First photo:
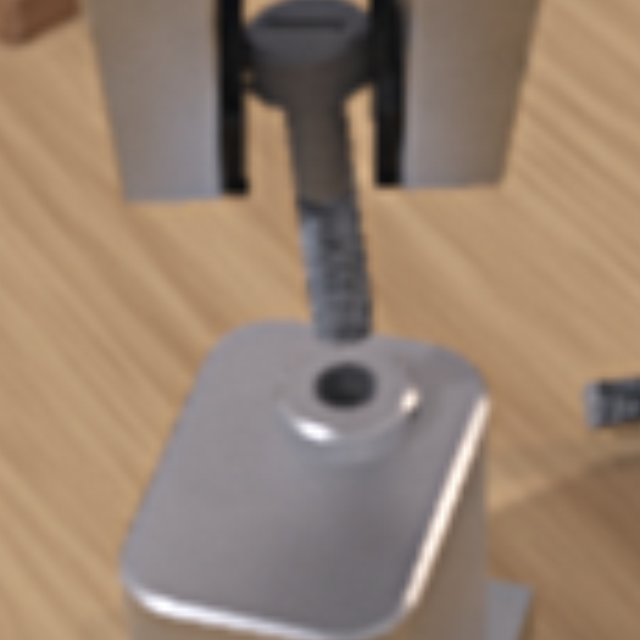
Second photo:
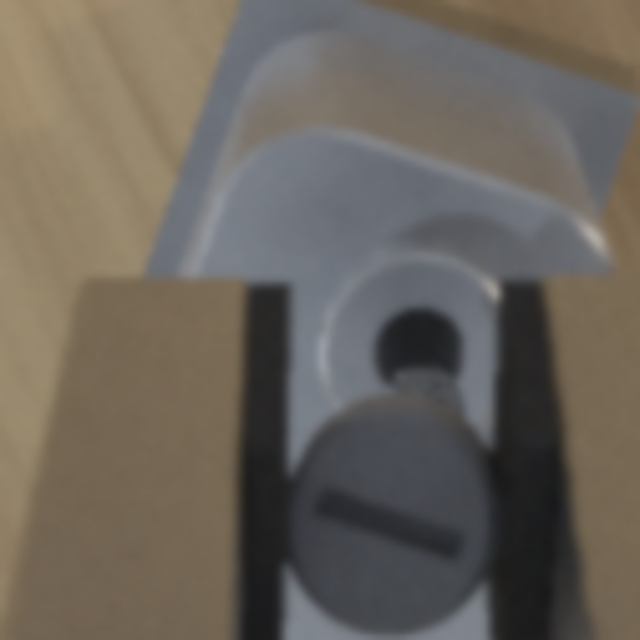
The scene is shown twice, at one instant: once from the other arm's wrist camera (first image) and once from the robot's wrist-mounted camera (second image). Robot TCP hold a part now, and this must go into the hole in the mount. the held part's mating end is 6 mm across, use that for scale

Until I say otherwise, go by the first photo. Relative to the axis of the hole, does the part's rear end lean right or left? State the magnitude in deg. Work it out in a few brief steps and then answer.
Tip at (344, 329)
30 mm back along its center line: (309, 60)
If it were straight, that would be at (334, 88)
The difference has a component of 24.1 px left
At about 11.39 px/mm, that's 24.1 / 11.39 = 2.1 mm
Its rear end leans asin(2.1 / 30) = 4° that way, so its tip points right
Answer: Left, 4°

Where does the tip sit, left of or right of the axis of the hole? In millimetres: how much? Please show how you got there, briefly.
Tip at (344, 329), hole at (345, 386)
Gap along the axis ≈ 9.0 mm
Pushed straight in, it lands at (346, 395)
Its miss has a component of 0.6 px right
Scale that way ≈ 10.39 px/mm
Offset = 0.6 / 10.39 = 0.1 mm
Answer: Right, 0.1 mm

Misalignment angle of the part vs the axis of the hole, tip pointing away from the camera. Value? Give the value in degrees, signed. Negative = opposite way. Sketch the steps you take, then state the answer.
If it were straight, the part would be seen about 45° from end-on
It's seen about 54° from end-on
Its rear end leans 54 - 45 = 9° farther from the camera, so its tip points closer to the camera
Answer: -9

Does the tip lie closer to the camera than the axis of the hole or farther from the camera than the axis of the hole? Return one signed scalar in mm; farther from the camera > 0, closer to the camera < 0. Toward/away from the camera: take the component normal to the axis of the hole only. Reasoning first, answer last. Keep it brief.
The first photo: tip at (344, 329), hole at (345, 386)
The second photo: tip at (422, 414), hole at (419, 353)
Let g be the gap along the axis, d the offset away from the first photo's camera, and s the offset to the right in the first photo
s ≈ 0.1 mm
In the first photo it looks 5.4 mm out along the axis: 0.7 g + 0.72 d = 5.4
In the second photo it looks 3.7 mm out along the axis: 0.29 g - 0.96 d + 0.08 s = 3.7
Solving: g = 8.9 mm, d = -1.2 mm
Answer: -1.2

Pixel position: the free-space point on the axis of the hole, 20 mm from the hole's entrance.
(339, 236)

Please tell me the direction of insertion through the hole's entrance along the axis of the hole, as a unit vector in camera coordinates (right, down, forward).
[0.15, 0.63, 0.77]

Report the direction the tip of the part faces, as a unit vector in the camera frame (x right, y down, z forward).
[0.21, 0.73, 0.65]

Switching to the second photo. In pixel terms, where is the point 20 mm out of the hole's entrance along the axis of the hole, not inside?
(424, 453)

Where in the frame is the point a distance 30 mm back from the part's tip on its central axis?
(394, 509)

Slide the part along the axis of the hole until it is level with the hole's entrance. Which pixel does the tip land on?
(419, 372)
